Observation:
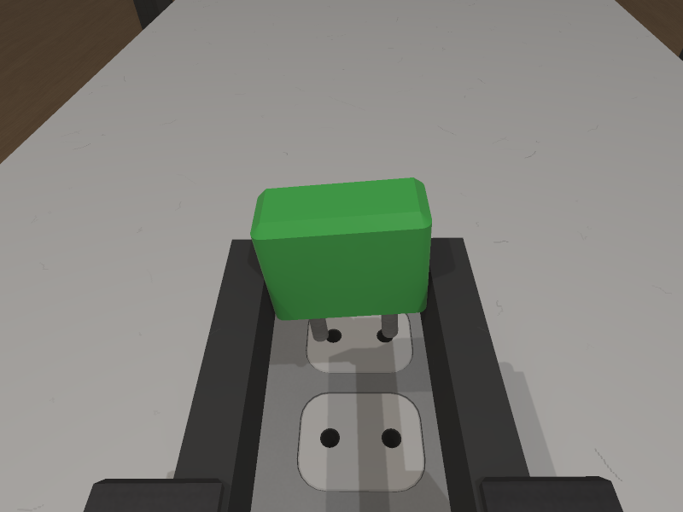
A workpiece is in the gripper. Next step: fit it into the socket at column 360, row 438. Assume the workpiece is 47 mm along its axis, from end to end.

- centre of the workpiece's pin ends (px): [355, 334]
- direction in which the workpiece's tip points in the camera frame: [0.09, 0.70, 0.71]
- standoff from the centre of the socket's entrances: 35.7 mm
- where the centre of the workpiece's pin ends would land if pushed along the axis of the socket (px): [355, 397]
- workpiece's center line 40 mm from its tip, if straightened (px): [354, 224]
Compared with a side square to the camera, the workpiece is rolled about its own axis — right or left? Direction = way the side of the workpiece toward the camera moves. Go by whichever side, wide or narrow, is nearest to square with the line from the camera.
left
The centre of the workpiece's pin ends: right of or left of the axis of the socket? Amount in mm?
left, 1.5 mm
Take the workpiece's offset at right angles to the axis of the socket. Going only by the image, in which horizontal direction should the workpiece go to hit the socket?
Rightward
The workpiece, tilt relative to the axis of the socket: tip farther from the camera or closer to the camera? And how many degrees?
0°
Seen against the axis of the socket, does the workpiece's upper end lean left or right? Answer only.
left
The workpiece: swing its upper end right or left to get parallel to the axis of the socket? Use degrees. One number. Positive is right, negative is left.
+4
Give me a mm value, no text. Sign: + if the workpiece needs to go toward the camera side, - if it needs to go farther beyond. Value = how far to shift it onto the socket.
13.6
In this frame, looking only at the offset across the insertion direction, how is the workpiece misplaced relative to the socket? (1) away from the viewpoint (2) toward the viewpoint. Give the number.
1
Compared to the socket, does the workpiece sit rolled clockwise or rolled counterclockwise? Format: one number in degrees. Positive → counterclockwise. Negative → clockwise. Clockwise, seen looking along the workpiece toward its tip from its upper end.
+1
